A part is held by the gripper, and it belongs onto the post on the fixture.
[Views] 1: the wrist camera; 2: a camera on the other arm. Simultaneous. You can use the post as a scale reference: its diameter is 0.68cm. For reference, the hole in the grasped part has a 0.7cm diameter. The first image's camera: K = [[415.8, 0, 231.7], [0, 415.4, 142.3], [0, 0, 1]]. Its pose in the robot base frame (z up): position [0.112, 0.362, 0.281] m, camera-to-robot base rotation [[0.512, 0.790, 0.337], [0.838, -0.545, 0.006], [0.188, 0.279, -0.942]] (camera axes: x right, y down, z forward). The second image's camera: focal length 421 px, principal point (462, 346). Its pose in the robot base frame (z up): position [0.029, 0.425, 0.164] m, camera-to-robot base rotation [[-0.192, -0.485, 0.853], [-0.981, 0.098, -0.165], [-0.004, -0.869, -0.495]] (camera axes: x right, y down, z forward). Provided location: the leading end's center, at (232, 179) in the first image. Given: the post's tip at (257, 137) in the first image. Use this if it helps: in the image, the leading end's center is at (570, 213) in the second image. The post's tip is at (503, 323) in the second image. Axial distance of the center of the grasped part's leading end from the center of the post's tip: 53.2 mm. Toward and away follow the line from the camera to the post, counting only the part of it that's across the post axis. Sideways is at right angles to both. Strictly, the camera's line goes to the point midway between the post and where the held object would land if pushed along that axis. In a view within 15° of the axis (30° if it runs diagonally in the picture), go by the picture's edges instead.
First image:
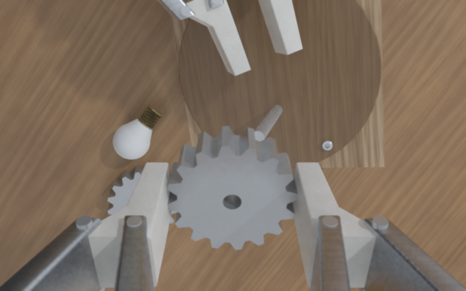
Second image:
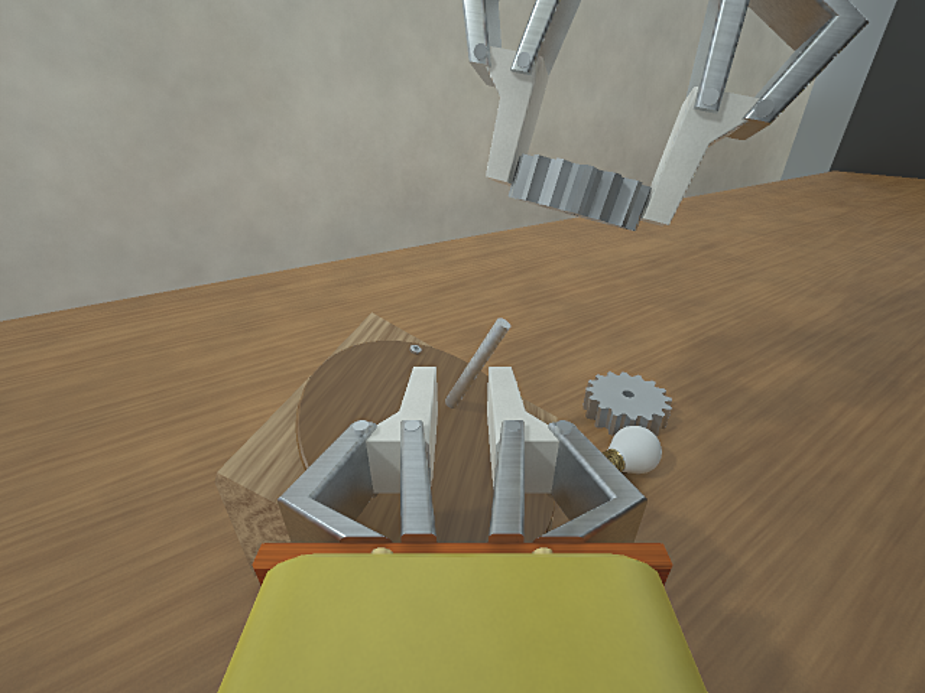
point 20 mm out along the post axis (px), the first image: (248, 150)
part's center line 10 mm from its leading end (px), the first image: (232, 194)
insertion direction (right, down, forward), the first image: [0.28, -0.33, 0.90]
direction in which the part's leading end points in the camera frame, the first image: [0.00, -0.51, 0.86]
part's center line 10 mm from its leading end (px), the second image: (579, 185)
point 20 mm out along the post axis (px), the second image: (527, 286)
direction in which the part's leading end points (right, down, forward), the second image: [-0.25, 0.91, 0.33]
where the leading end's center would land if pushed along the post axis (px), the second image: (500, 321)
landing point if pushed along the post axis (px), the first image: (261, 136)
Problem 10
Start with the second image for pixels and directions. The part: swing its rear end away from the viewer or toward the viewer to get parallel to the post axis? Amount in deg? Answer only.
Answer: toward, 11.0 degrees
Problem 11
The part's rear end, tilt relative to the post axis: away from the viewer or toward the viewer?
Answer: away
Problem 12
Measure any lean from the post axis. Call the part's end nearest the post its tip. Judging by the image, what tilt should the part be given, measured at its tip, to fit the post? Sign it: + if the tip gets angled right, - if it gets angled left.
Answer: -15.9°
